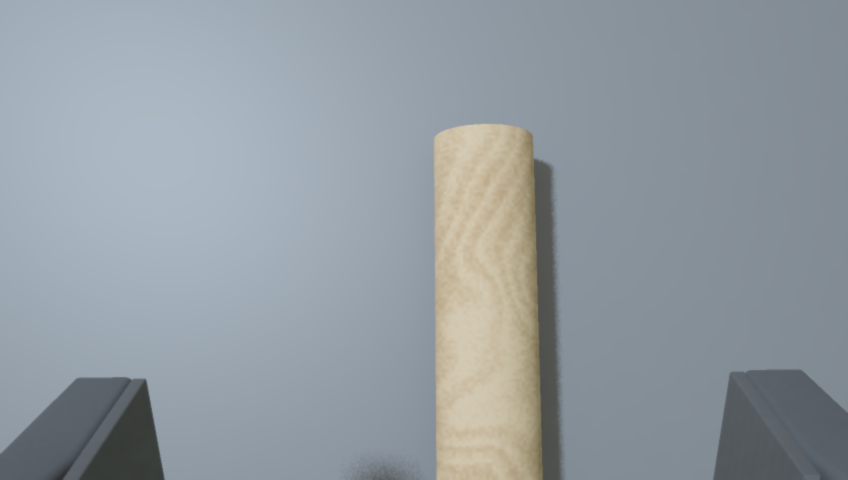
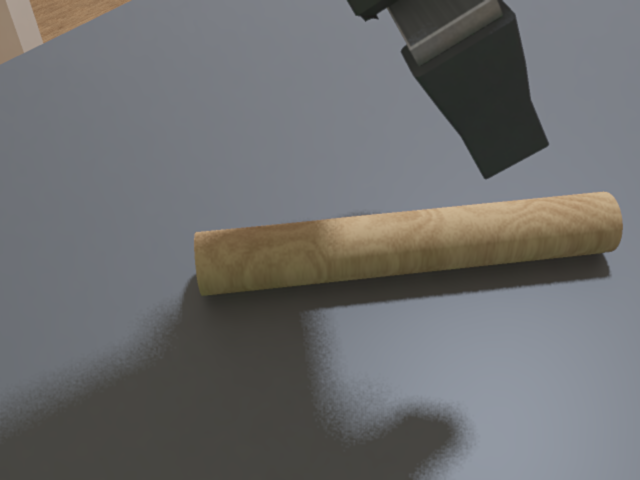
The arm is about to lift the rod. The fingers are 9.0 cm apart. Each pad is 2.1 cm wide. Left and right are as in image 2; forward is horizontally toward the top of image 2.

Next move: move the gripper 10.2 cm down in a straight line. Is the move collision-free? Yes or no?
No
